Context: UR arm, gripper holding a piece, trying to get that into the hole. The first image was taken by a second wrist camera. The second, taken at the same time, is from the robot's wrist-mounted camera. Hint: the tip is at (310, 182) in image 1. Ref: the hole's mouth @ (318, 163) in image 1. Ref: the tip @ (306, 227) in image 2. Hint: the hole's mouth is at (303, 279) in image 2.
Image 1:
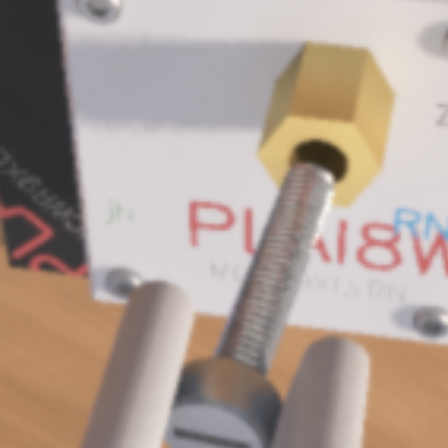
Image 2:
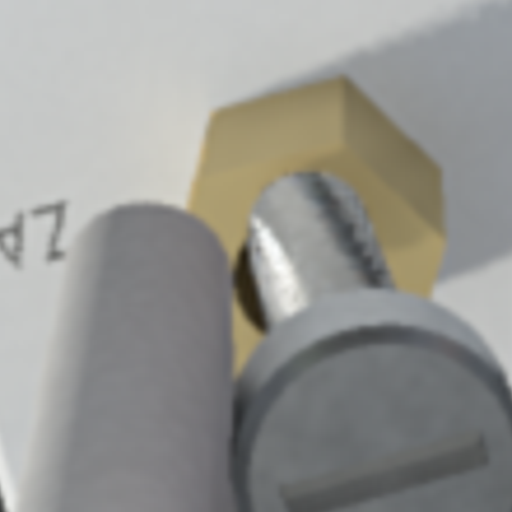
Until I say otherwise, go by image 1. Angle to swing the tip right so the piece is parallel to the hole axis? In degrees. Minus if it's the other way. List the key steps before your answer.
Tip at (310, 182)
30 mm back along its center line: (237, 372)
If it were straight, that would be at (266, 376)
The difference has a component of 29.5 px left
At about 9.88 px/mm, that's 29.5 / 9.88 = 3.0 mm
Its tail end leans asin(3.0 / 30) = 6° that way, so its tip points right
Final answer: -6
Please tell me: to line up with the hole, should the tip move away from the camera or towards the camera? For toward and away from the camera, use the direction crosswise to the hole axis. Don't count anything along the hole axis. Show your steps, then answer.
Image 1: tip at (310, 182), hole at (318, 163)
Image 2: tip at (306, 227), hole at (303, 279)
Let g be the gap along the axis, d the offset away from image 1's camera, and s the offset to the right in image 1
s ≈ -0.5 mm
In image 1 it looks 2.3 mm out along the axis: 0.66 g + 0.76 d = 2.3
In image 2 it looks -2.5 mm out along the axis: 0.29 g - 0.94 d + 0.2 s = -2.5
Solving: g = 0.4 mm, d = 2.7 mm
Final answer: Towards
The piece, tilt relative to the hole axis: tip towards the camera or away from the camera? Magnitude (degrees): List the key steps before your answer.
Tip at (310, 182)
30 mm back along its center line: (237, 372)
If it were straight, that would be at (266, 376)
The difference has a component of 3.9 px away from the camera
At about 6.46 px/mm, that's 3.9 / 6.46 = 0.6 mm
Its tail end leans asin(0.6 / 30) = 1° that way, so its tip points towards the camera
Final answer: Towards, 1°
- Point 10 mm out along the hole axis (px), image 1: (305, 222)
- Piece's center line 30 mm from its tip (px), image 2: (362, 405)
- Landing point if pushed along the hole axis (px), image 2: (306, 225)
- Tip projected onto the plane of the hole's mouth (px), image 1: (310, 179)
